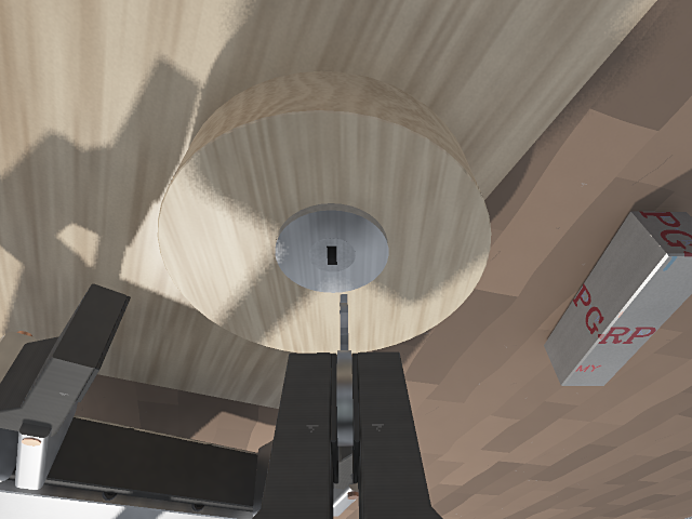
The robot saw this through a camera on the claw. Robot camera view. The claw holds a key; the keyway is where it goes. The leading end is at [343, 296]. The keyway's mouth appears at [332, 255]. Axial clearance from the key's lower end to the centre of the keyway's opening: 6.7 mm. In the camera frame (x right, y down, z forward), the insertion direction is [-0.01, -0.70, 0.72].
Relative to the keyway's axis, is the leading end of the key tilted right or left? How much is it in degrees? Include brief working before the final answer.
Leading end at [343, 296]
30 mm back along its center line: [344, 402]
If it were straight, that would be at [344, 402]
The difference has a component of 0.0 px left
At about 4.6 px/mm, that's 0.0 / 4.6 = 0.0 mm
Its back end leans asin(0.0 / 30) = 0° that way
So: 0°
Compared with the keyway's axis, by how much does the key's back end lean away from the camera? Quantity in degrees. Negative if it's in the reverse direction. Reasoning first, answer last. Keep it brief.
Leading end at [343, 296]
30 mm back along its center line: [344, 402]
If it were straight, that would be at [344, 402]
The difference has a component of 0.0 px away from the camera
At about 2.15 px/mm, that's 0.0 / 2.15 = 0.0 mm
Its back end leans asin(0.0 / 30) = 0° that way
So: 0
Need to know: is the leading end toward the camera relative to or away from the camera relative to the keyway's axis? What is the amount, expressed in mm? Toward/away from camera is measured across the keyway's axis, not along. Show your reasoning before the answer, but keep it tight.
Leading end at [343, 296], keyway at [332, 255]
Gap along the axis ≈ 6.7 mm
Pushed straight in, it lands at [343, 278]
Its miss has a component of 23.1 px away from the camera
Scale that way ≈ 2.55 px/mm
Offset = 23.1 / 2.55 = 9.1 mm
So: away, 9.1 mm
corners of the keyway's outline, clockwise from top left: [326, 245], [336, 245], [337, 264], [327, 264]
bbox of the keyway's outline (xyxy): [326, 245, 337, 264]
